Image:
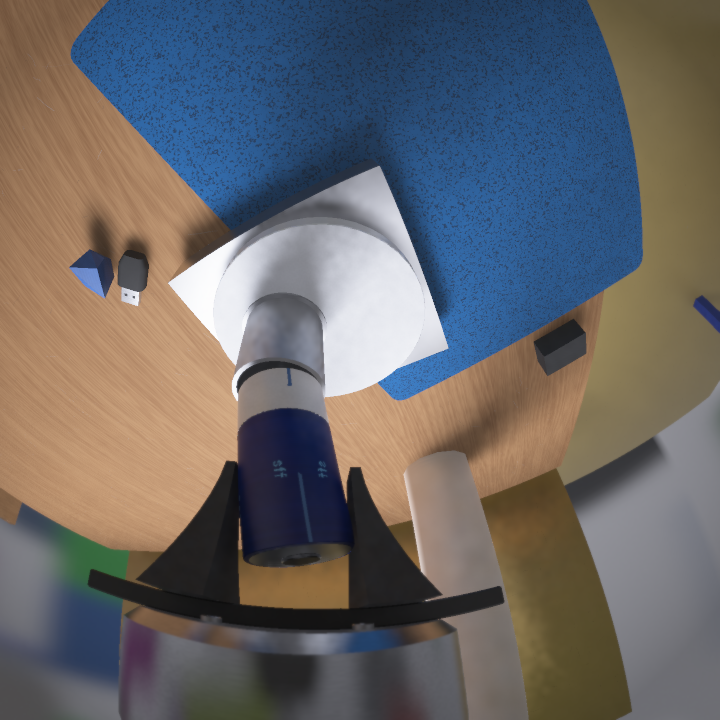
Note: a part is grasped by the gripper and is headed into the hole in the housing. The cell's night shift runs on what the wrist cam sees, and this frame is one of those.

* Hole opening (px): (278, 392)
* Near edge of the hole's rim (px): (280, 361)
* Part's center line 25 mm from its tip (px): (286, 453)
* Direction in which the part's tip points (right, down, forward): [-0.22, -0.67, 0.71]
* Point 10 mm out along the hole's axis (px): (276, 412)
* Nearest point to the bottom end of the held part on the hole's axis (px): (278, 395)
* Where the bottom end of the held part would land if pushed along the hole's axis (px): (280, 393)
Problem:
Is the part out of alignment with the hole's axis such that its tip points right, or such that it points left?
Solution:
Left
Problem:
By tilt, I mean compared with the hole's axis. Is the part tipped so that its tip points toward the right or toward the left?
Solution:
Its tip points toward the left.
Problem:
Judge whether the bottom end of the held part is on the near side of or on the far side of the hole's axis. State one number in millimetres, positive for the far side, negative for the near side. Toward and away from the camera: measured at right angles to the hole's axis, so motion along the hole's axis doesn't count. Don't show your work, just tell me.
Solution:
0.7
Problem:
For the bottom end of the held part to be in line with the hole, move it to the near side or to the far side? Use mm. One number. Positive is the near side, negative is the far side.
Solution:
0.7
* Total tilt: 7°
